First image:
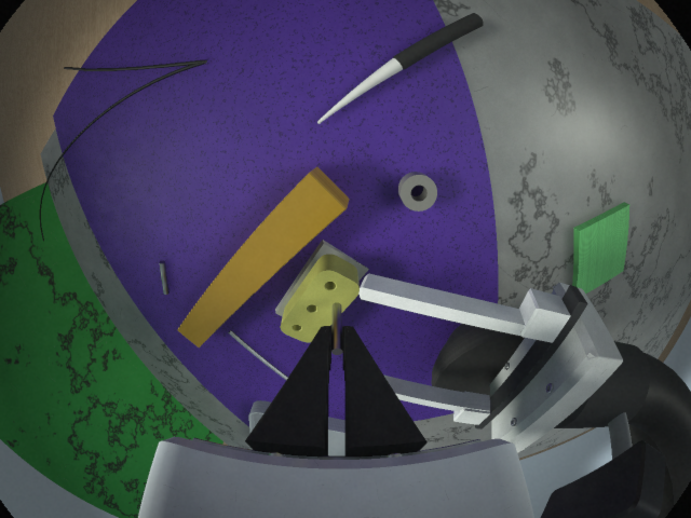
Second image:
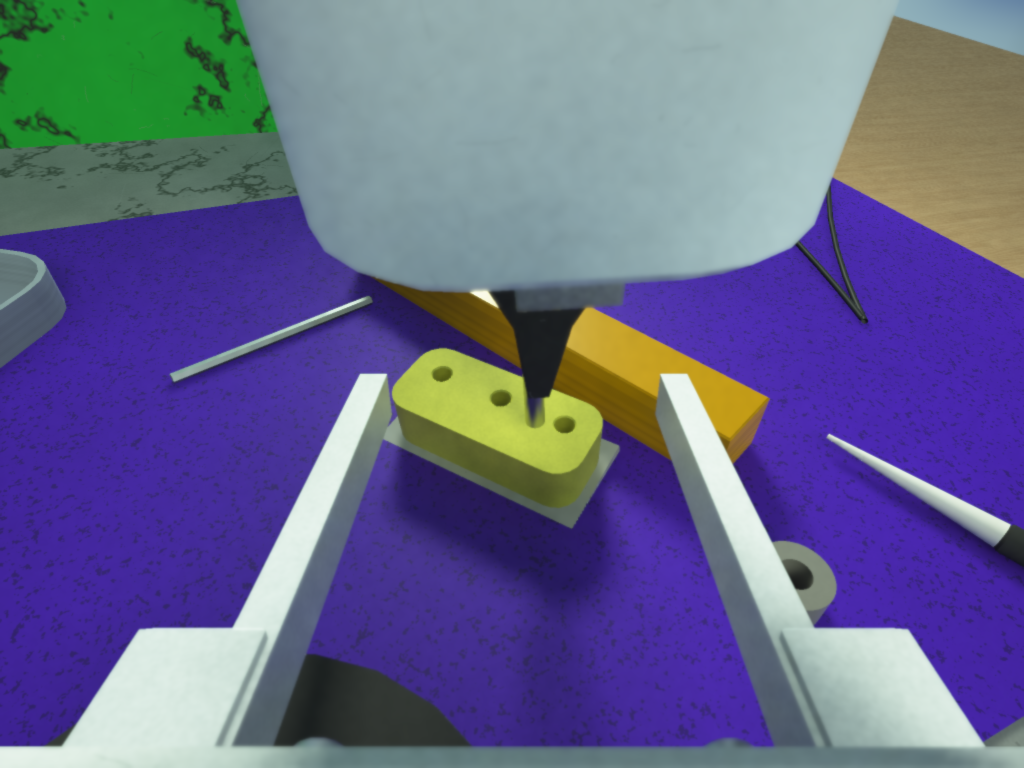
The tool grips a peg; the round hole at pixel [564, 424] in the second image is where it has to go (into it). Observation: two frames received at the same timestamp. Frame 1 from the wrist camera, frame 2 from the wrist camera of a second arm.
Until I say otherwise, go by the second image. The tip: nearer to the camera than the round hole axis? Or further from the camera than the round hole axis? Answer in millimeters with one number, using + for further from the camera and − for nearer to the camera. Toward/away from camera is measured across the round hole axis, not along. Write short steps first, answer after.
The second image: tip at (535, 420), round hole at (564, 424)
The first image: tip at (336, 305), round hole at (330, 286)
Let g be the gap along the axis, d the offset away from the second image's camera, and s the offset to the right in the second image
s ≈ -8.4 mm
In the second image it looks 0.7 mm out along the axis: 0.63 g + 0.78 d + 0.03 s = 0.7
In the first image it looks 4.2 mm across the axis (right is positive): -1.0 d + 0.05 s = 4.2
Solving: g = 7.2 mm, d = -4.6 mm
Answer: -4.6
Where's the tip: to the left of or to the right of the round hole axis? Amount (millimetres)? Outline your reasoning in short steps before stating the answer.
Tip at (535, 420), round hole at (564, 424)
Gap along the axis ≈ 7.2 mm
Pushed straight in, it lands at (535, 436)
Its miss has a component of 29.1 px to the left
Scale that way ≈ 3.46 px/mm
Offset = 29.1 / 3.46 = 8.4 mm
Answer: 8.4 mm left
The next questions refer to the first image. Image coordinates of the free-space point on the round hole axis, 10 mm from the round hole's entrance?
(330, 297)
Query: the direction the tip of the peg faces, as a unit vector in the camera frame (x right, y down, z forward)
[-0.01, -0.57, 0.82]
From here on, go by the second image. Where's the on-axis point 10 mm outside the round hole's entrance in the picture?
(565, 401)
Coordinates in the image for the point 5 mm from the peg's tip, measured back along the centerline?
(534, 409)
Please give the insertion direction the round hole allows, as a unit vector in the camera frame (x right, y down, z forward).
[0.02, 0.67, 0.75]
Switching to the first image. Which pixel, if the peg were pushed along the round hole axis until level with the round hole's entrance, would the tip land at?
(336, 297)
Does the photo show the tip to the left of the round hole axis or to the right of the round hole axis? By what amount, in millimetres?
4.0 mm right
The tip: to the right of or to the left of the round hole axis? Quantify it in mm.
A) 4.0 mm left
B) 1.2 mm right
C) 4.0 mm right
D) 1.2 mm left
C
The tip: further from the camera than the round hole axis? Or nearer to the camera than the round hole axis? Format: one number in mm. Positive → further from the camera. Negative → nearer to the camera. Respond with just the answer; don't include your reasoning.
8.7
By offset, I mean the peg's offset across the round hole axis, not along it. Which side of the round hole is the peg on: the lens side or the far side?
the far side
